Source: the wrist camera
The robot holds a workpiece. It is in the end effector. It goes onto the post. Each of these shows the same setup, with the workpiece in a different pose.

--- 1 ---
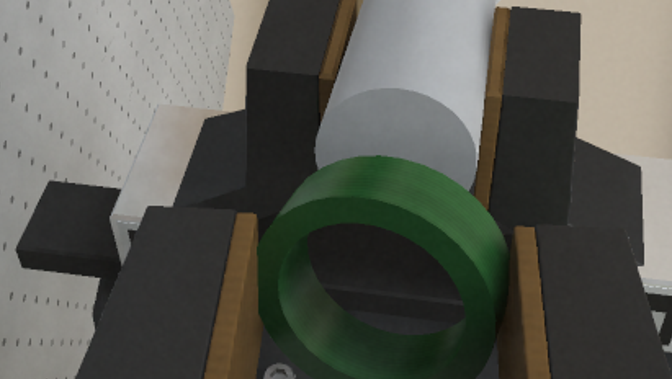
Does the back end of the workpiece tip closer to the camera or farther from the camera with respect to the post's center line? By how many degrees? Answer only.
Closer, 3°

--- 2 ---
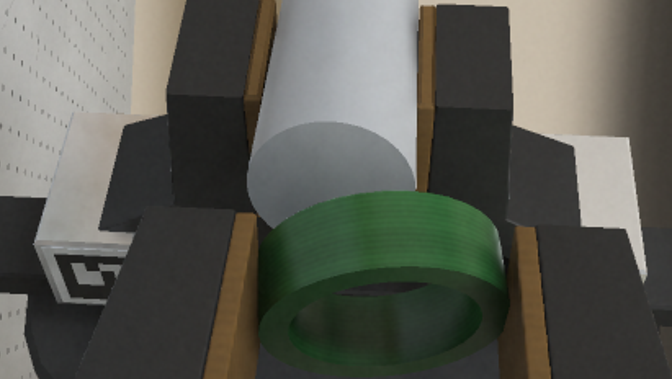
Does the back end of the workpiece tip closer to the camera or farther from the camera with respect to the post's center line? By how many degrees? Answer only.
Farther, 16°

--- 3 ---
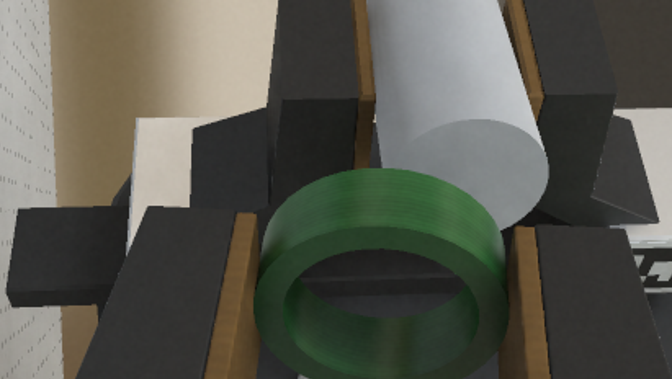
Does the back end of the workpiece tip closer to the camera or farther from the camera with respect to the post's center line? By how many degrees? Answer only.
Closer, 2°

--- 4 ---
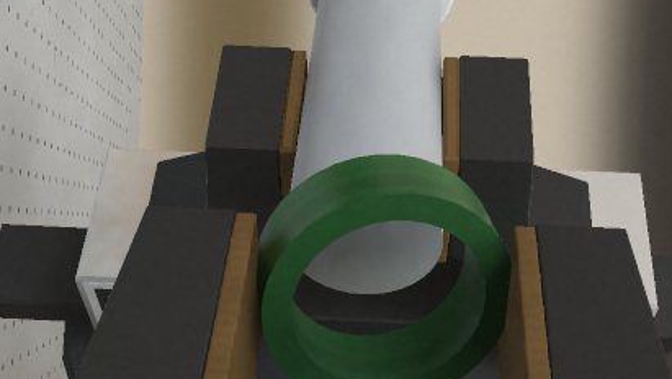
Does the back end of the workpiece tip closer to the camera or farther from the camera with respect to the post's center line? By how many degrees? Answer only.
Closer, 14°

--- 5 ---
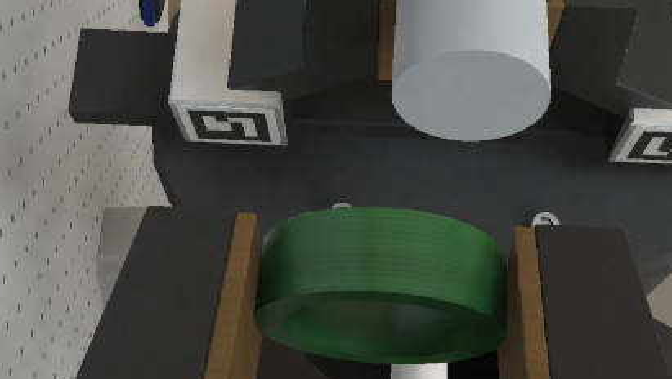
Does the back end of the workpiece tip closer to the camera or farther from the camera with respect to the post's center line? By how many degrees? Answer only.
Farther, 6°

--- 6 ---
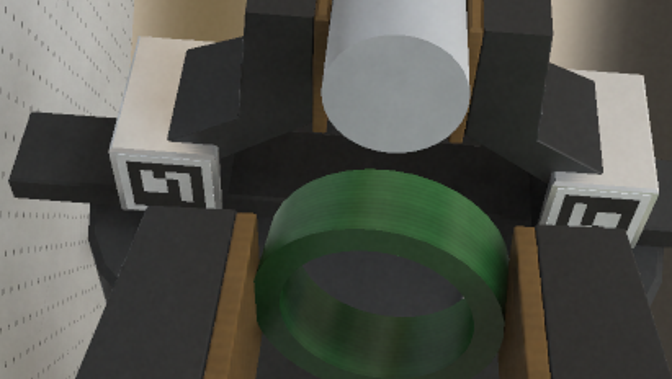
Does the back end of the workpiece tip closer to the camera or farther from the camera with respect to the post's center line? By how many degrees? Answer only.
Farther, 2°

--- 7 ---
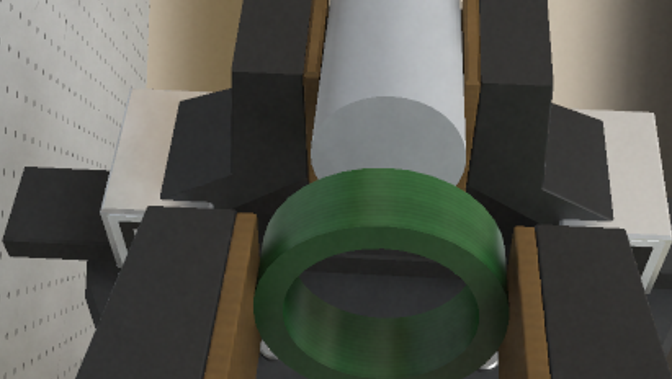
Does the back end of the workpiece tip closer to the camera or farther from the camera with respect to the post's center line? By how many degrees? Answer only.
0°

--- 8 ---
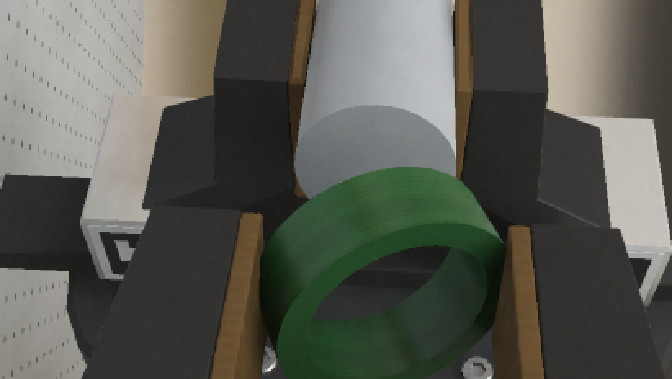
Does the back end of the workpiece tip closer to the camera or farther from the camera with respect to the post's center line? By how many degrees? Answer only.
Farther, 1°
